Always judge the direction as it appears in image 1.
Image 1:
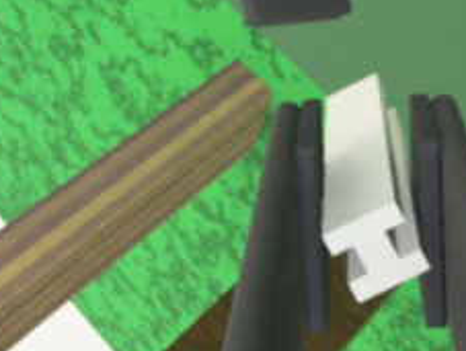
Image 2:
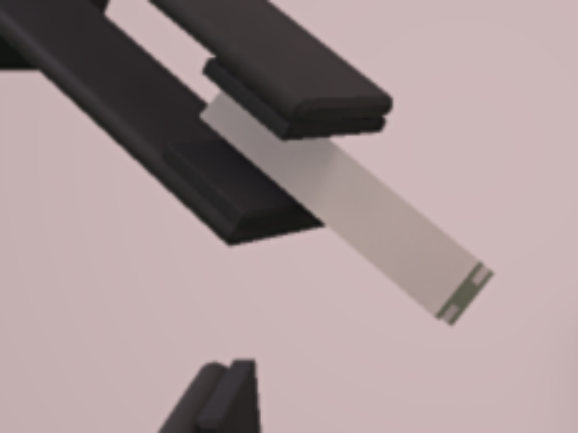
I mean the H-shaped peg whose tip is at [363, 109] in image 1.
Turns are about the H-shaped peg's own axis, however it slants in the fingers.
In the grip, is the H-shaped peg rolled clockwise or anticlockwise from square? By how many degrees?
Anticlockwise, 24.5°
